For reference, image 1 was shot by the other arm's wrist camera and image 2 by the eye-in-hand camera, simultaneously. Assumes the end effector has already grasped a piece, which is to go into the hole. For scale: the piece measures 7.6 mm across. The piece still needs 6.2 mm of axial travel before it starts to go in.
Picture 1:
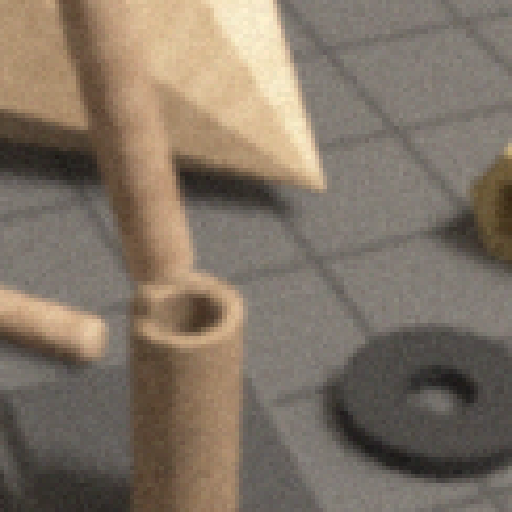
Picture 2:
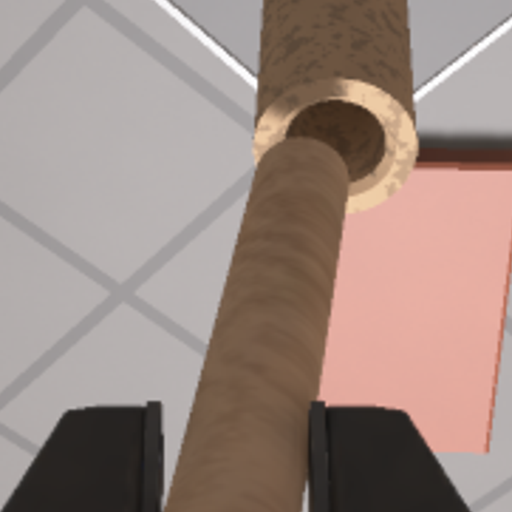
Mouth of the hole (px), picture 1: [185, 308]
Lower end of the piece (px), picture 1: [163, 273]
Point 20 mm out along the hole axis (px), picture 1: [187, 160]
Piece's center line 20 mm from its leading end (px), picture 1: [124, 119]
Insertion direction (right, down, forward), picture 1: [-0.02, 0.65, 0.76]
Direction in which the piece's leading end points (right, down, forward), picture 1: [0.19, 0.65, 0.73]
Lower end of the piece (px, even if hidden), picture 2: [303, 174]
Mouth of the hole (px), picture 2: [335, 148]
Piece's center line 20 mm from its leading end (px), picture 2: [278, 293]
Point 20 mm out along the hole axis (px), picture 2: [335, 302]
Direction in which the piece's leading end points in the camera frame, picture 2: [0.12, -0.47, 0.87]
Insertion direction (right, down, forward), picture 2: [0.05, -0.63, 0.78]
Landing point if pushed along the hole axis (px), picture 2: [304, 131]
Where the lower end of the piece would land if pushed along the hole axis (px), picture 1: [163, 316]
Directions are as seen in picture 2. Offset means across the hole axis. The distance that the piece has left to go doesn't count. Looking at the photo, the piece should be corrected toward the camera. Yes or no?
No
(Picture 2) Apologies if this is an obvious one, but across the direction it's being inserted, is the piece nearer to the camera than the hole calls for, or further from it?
nearer
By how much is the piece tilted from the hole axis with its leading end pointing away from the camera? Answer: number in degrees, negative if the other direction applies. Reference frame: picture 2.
+11
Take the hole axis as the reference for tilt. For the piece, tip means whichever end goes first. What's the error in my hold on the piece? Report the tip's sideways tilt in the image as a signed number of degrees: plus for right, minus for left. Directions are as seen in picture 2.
4°
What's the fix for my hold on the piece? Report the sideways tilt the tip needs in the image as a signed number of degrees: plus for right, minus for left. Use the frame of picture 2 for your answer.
-4°
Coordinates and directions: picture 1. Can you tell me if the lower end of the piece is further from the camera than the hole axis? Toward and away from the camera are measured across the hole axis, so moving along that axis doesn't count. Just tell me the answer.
No
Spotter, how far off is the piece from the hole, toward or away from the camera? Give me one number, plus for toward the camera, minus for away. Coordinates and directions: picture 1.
+1.6 mm
